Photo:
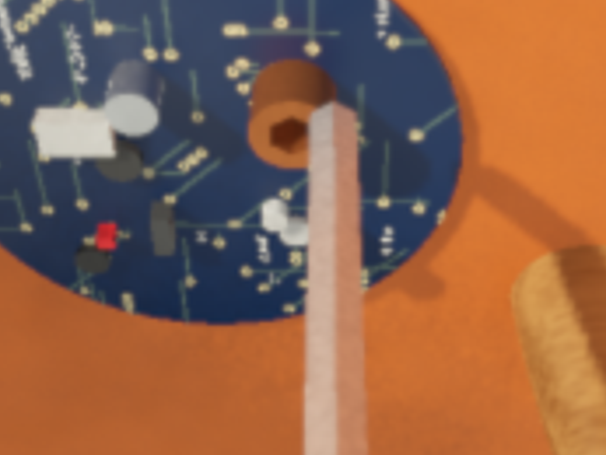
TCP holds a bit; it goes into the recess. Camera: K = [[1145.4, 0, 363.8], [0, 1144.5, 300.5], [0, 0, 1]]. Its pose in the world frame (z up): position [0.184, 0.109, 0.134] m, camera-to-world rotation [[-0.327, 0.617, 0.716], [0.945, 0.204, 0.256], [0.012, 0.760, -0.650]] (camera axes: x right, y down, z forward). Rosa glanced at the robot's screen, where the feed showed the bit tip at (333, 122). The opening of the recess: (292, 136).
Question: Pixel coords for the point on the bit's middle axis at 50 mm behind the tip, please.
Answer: (335, 391)

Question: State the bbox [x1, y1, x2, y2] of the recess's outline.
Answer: [269, 117, 314, 154]

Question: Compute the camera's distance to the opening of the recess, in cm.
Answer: 16.3 cm

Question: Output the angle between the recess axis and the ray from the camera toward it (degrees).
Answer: 41 degrees

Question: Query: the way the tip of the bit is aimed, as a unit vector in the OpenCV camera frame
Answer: [-0.02, -0.67, 0.75]

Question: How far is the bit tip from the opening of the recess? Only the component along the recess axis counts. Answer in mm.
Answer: 4 mm

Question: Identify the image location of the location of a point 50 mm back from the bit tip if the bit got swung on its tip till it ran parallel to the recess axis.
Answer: (330, 431)

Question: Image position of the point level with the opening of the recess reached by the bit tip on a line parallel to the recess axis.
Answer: (333, 103)

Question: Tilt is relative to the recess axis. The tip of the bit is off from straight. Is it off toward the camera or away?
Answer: away

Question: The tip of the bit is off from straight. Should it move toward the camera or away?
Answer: toward

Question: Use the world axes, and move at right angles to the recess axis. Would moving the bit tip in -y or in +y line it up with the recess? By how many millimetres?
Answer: -y, 4 mm

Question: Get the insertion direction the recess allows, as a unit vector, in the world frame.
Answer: [0.00, 0.00, -1.00]

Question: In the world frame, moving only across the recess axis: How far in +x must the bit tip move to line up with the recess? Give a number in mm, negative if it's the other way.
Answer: +7

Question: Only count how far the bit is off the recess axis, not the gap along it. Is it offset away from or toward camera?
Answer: Toward

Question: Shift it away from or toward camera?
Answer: Away

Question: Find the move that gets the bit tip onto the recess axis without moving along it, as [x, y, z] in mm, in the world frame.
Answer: [7.4, -3.7, 0.0]

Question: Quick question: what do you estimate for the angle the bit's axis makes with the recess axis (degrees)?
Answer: 8 degrees
